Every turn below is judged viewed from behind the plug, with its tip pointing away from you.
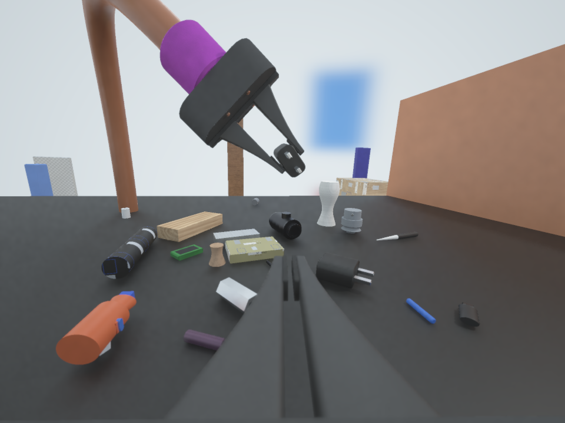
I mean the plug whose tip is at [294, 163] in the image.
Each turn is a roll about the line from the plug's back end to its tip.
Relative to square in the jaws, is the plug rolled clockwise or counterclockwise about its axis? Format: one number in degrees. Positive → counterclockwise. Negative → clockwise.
8
